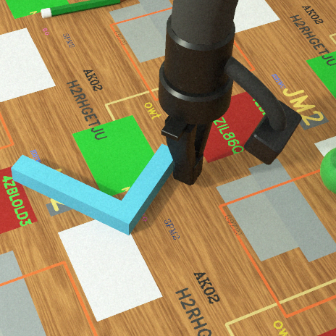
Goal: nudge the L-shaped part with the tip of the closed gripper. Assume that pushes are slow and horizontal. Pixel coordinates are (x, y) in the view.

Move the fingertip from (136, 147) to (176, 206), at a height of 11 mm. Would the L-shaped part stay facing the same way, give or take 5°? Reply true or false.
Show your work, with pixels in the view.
In the view, it goes mostly down.
The center of mass is at (103, 189).
The push's line passes right of the center of mass.
Pushing down, right of the center of mass, turns it clockwise.
Answer: false
